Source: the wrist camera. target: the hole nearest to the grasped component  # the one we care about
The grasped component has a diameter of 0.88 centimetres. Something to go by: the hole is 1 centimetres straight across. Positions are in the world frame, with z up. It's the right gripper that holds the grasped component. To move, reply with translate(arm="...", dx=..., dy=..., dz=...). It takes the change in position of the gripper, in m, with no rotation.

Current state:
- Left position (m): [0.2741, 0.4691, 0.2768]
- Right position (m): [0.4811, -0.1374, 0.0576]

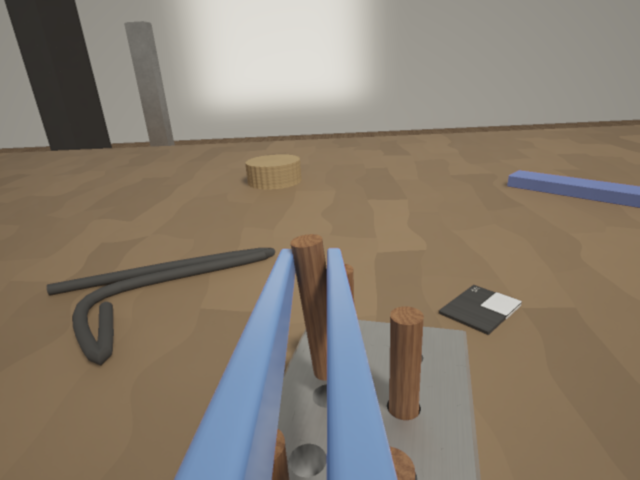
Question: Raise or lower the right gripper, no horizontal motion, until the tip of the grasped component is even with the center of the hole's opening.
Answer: translate(arm="right", dx=0.0000, dy=0.0000, dz=-0.0073)
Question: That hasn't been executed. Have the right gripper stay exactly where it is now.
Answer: translate(arm="right", dx=0.0000, dy=0.0000, dz=0.0000)
